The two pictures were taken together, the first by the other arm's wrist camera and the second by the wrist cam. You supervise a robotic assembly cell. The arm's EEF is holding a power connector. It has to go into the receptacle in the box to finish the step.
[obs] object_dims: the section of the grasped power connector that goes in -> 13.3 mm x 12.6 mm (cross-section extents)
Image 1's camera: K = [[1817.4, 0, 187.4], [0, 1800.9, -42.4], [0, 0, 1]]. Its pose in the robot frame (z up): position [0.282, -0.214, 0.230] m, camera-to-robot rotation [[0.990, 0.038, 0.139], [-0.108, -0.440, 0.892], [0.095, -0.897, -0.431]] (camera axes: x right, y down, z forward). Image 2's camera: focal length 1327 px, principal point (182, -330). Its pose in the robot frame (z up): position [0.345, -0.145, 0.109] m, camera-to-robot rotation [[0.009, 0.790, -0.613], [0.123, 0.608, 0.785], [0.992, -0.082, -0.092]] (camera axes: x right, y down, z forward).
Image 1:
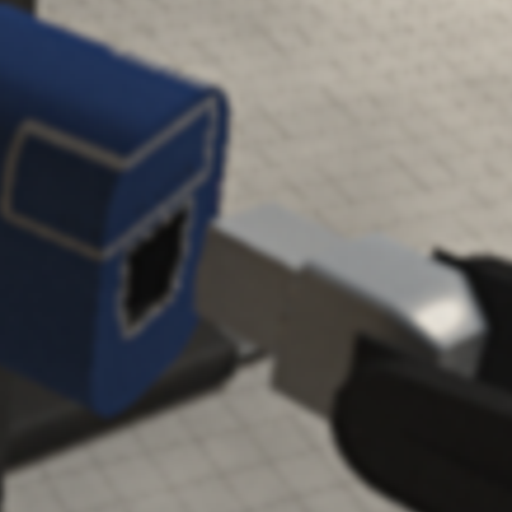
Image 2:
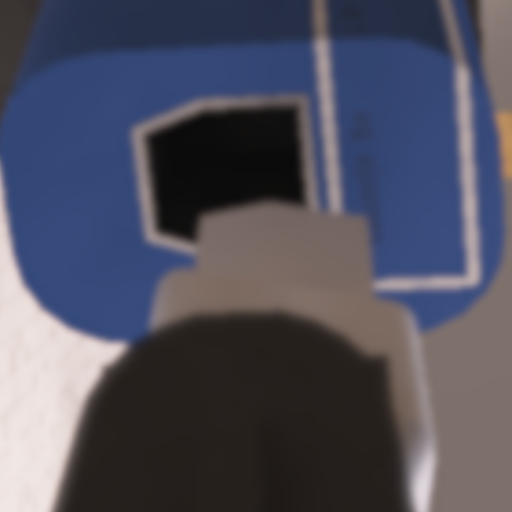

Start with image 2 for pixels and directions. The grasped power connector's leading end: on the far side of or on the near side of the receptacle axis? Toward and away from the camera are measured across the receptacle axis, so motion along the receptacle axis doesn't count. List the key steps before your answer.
Image 2: leading end at (274, 282), receptacle at (226, 180)
Image 1: leading end at (228, 257), receptacle at (154, 270)
Let g be the gap along the axis, d the offset away from image 2's camera, and s the offset to the right in image 2
s ≈ 4.1 mm
In image 2 it looks 7.1 mm out along the axis: 0.58 g + 0.81 d - 0.02 s = 7.1
In image 1 it looks 7.6 mm out along the axis: 0.92 g + 0.33 d - 0.21 s = 7.6
Solving: g = 8.1 mm, d = 3.1 mm
Answer: far side
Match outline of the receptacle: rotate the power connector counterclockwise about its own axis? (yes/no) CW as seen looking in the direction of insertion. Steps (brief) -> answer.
Across its leading end, its midline runs from (194, 270) to (355, 295)
Matched to the receptacle, that would run from (194, 285) to (355, 279)
So it's rolled about 12° clockwise
Answer: yes
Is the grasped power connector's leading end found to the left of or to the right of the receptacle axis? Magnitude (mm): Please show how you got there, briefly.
Leading end at (274, 282), receptacle at (226, 180)
Gap along the axis ≈ 8.1 mm
Pushed straight in, it lands at (274, 214)
Its miss has a component of 49.0 px right
Scale that way ≈ 11.99 px/mm
Offset = 49.0 / 11.99 = 4.1 mm
Answer: right, 4.1 mm
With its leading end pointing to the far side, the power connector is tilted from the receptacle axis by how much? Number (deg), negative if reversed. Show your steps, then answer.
Leading end at (274, 282)
10 mm back along its center line: (273, 364)
If it were straight, that would be at (274, 381)
The difference has a component of 15.7 px to the near side
At about 11.81 px/mm, that's 15.7 / 11.81 = 1.3 mm
Its rear end leans asin(1.3 / 10) = 7° that way, so its leading end points to the far side
Answer: 7
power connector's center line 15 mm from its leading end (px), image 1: (329, 311)
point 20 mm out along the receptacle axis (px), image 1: (297, 333)
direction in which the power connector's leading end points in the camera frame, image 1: [-0.77, -0.34, 0.54]
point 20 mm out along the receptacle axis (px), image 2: (216, 361)
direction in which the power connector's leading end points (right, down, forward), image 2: [0.08, -0.12, 0.99]
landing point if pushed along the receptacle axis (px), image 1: (172, 232)
